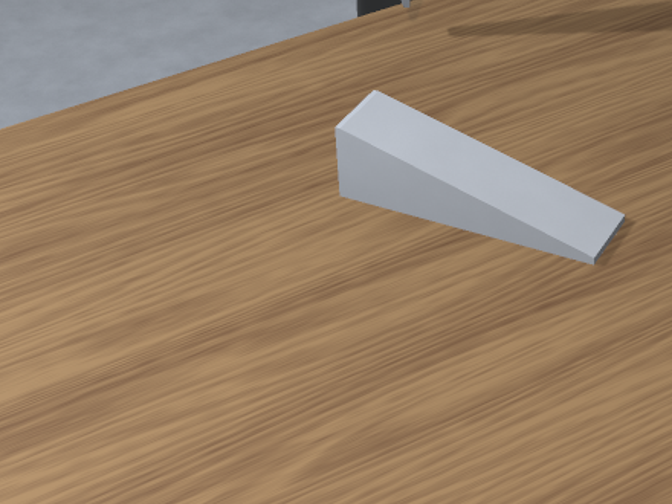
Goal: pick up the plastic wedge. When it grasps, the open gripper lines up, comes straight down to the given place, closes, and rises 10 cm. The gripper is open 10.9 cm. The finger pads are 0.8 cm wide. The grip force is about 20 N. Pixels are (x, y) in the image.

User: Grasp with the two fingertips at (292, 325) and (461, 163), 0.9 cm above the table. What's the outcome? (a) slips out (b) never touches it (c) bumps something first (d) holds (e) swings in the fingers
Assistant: c
